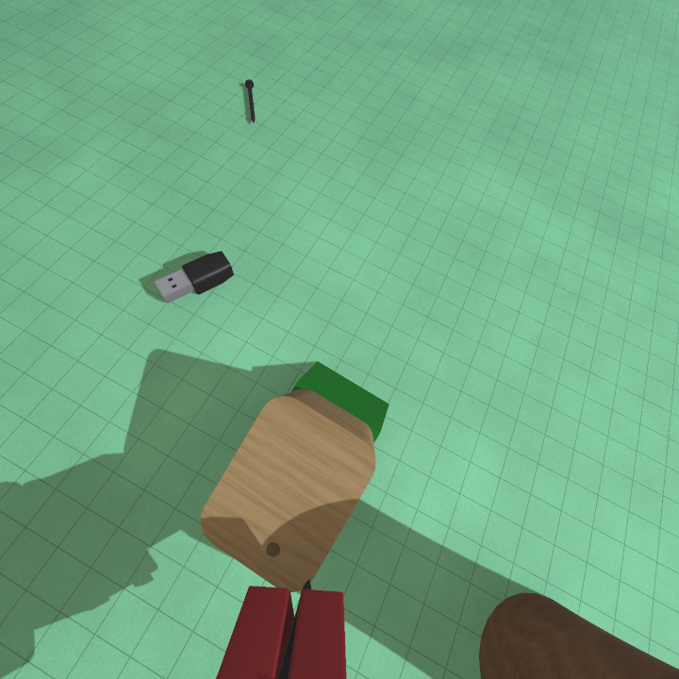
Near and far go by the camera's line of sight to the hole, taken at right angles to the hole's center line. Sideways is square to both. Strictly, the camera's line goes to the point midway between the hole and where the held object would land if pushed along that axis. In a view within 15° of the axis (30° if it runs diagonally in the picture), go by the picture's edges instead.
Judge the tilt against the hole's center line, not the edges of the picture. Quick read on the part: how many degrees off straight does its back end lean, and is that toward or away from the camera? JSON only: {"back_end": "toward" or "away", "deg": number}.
{"back_end": "away", "deg": 4}
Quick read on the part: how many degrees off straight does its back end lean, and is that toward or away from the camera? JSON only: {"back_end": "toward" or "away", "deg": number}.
{"back_end": "away", "deg": 4}
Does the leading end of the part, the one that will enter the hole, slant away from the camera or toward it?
toward
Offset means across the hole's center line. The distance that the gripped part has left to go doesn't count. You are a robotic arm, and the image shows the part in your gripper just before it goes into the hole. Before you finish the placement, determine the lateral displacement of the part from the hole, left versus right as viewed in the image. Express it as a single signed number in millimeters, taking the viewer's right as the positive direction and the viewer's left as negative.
+11 mm
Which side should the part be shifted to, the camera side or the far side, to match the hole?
The camera side, 3 mm.
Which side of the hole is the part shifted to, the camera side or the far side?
The far side, 3 mm.
